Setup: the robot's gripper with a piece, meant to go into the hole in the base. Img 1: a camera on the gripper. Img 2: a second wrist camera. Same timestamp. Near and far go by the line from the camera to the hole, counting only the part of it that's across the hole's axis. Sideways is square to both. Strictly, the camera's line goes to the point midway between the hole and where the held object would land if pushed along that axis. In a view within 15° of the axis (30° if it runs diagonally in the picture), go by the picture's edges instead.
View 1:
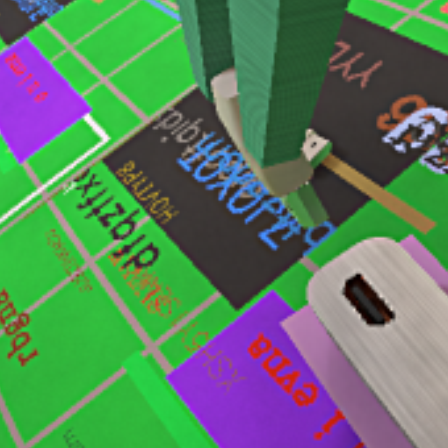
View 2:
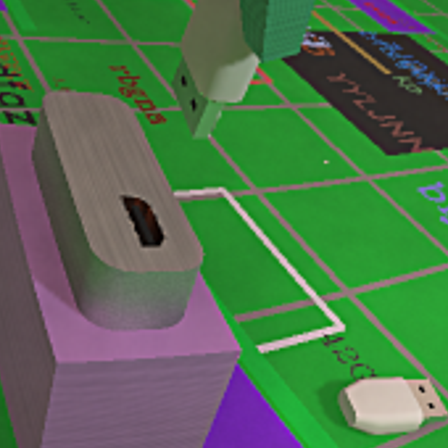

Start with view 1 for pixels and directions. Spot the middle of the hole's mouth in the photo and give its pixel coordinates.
(366, 301)
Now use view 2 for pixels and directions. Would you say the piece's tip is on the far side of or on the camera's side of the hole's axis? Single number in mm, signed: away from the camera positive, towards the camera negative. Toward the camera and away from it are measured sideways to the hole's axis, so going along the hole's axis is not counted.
-1.9
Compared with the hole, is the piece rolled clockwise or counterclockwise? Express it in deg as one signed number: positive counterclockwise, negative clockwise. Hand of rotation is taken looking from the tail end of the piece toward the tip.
0
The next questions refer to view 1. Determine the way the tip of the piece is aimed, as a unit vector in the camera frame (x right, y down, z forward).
[0.37, 0.80, 0.46]
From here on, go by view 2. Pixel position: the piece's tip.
(192, 112)
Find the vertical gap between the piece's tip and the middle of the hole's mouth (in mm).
27.1 mm
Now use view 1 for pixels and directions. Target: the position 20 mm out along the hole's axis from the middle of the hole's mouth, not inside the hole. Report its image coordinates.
(332, 238)
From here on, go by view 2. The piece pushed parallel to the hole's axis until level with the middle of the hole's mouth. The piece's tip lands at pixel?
(156, 230)
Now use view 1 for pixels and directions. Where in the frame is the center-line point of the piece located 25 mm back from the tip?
(239, 96)
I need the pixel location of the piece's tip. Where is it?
(303, 209)
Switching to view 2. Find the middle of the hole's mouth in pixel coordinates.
(144, 220)
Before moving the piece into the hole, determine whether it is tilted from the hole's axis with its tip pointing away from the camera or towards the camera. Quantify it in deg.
Away, 8°
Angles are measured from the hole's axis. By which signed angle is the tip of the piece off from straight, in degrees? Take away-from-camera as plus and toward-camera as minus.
+8°
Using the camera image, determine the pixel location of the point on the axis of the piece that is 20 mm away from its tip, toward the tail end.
(232, 19)
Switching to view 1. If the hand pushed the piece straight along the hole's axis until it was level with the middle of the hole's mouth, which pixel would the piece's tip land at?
(352, 297)
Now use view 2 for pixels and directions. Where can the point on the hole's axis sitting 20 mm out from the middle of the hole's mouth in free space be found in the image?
(169, 135)
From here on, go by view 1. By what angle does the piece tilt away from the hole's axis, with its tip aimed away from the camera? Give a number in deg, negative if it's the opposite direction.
-9
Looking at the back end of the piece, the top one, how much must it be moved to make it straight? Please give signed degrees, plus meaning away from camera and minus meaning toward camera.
-9°
